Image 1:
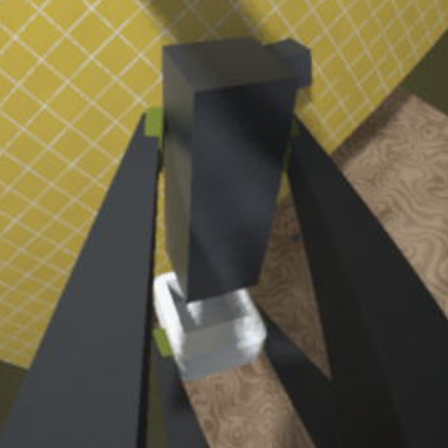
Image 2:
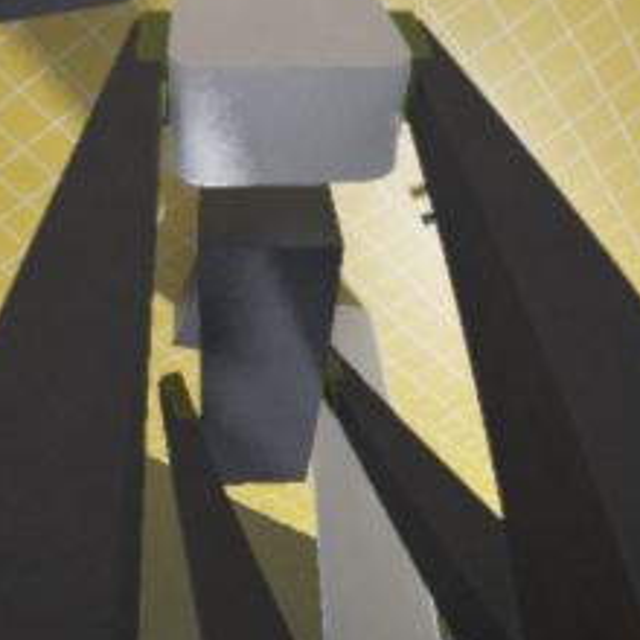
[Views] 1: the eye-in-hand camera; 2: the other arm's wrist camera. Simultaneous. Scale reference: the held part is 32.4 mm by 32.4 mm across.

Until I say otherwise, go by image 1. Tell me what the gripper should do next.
It's lined up and straight, so slide it straight in.
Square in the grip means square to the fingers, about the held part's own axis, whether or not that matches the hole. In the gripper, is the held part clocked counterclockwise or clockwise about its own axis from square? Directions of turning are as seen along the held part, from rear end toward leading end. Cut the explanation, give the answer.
Counterclockwise
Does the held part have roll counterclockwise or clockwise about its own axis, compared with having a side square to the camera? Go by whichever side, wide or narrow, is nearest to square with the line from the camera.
Counterclockwise
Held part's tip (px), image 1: (209, 266)
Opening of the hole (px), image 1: (206, 298)
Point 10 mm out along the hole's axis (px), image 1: (207, 286)
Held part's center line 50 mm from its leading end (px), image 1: (217, 183)
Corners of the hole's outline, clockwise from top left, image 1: (165, 280), (225, 265), (249, 315), (184, 333)
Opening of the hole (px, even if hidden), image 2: (272, 109)
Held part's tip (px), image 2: (266, 204)
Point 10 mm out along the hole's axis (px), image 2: (270, 147)
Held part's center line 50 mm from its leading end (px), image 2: (258, 345)
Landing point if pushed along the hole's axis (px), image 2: (271, 109)
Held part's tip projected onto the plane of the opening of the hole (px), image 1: (206, 298)
